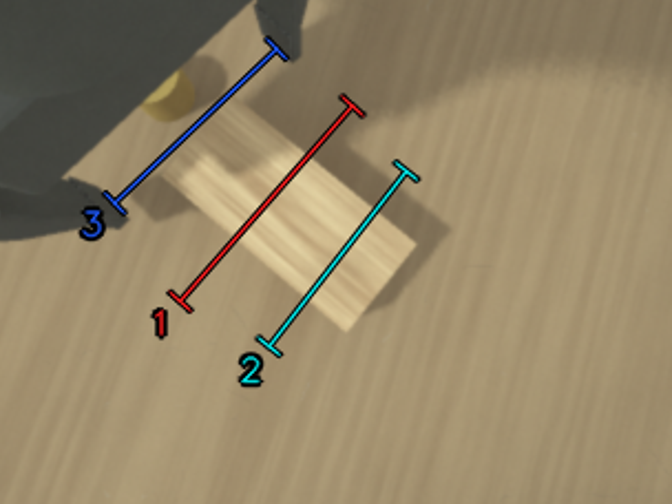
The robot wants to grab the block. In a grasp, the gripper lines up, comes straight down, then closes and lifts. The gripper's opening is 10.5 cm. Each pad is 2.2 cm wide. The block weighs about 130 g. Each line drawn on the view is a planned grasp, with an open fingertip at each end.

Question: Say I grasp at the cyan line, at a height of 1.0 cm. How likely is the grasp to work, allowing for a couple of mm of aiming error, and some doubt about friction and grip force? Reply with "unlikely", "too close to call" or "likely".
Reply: likely
